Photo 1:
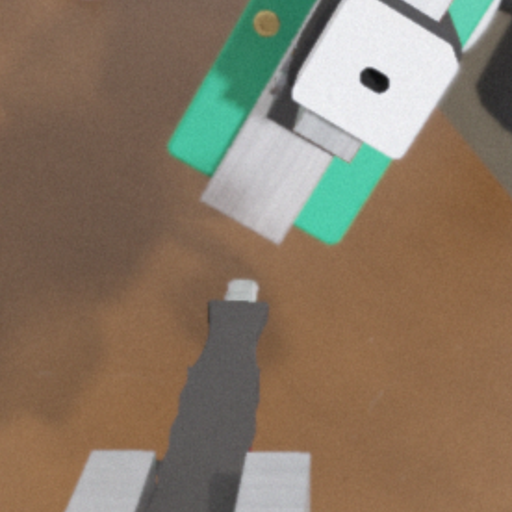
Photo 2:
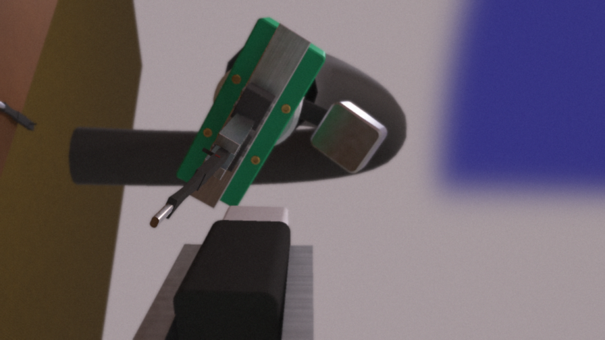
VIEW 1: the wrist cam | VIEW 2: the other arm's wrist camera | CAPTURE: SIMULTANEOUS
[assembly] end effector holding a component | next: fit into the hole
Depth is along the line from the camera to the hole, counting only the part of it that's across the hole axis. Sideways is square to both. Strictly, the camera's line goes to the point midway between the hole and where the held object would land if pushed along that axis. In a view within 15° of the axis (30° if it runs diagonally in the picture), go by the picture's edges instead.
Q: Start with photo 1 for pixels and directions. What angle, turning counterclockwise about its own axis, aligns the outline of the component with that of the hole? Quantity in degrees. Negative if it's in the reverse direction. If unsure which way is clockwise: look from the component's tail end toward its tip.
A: -29
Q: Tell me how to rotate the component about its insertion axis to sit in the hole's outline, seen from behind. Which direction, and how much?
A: Clockwise, 29 degrees
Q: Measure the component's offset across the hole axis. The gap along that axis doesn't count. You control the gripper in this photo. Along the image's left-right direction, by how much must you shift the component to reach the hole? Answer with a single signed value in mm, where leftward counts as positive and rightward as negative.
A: -12.3 mm
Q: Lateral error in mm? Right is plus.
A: -12.3 mm
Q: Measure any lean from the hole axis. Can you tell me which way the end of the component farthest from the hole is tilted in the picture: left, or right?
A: Right
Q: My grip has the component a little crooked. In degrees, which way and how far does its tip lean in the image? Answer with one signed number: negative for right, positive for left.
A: 2°
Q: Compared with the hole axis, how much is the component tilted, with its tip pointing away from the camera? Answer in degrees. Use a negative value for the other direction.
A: 5
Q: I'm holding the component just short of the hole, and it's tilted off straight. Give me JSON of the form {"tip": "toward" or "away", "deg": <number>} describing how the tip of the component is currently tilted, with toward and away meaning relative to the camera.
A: {"tip": "away", "deg": 5}
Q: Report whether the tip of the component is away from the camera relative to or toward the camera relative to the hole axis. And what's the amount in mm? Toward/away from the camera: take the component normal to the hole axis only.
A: Away, 28.4 mm
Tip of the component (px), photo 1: [242, 288]
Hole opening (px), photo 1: [374, 80]
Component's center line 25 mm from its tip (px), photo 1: [229, 355]
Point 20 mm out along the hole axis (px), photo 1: [374, 116]
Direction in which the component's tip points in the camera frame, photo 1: [-0.04, -0.26, 0.96]
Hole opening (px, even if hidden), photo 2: [258, 236]
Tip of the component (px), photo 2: [154, 222]
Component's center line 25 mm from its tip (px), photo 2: [187, 189]
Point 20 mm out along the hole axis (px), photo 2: [268, 204]
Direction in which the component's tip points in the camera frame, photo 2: [-0.14, 0.33, -0.93]
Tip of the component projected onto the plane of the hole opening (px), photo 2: [141, 237]
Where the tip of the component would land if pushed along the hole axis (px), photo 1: [249, 264]
